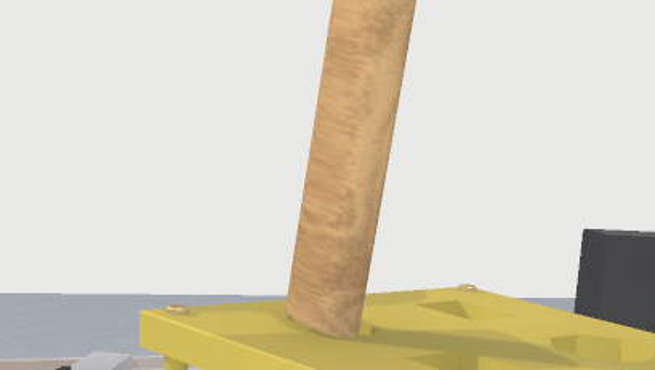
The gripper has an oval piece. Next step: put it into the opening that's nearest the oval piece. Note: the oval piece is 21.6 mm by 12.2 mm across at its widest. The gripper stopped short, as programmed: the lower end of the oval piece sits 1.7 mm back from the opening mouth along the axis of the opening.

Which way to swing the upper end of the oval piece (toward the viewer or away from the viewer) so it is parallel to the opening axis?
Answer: Away
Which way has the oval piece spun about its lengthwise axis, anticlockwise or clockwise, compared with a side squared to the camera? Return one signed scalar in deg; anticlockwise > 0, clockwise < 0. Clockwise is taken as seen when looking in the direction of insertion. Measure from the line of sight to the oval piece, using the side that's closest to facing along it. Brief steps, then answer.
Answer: Across its bottom, its midline runs from (296, 321) to (345, 320)
Square to the camera, that would run from (292, 316) to (350, 325)
So it's rolled about 35° anticlockwise
Final answer: 35
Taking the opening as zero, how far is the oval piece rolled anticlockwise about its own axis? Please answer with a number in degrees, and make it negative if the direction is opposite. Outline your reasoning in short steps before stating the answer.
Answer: Across its bottom, its midline runs from (296, 321) to (345, 320)
Matched to the opening, that would run from (298, 322) to (343, 319)
So it's rolled about 7° clockwise
Final answer: -7
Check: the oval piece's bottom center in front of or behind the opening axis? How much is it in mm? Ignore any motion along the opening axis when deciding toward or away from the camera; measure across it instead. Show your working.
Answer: Bottom at (321, 321), opening at (331, 323)
Gap along the axis ≈ 1.7 mm
Pushed straight in, it lands at (321, 329)
Its miss has a component of 6.5 px toward the viewer
Scale that way ≈ 0.94 px/mm
Offset = 6.5 / 0.94 = 6.9 mm
Final answer: 6.9 mm in front
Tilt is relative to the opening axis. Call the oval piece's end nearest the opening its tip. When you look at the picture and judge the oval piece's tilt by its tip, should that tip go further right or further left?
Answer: The tip should go further right.
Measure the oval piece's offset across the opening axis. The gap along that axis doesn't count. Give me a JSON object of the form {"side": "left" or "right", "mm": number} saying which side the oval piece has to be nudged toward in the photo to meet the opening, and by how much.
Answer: {"side": "right", "mm": 2.1}
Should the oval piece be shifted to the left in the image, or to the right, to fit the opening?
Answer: It should be shifted to the right.
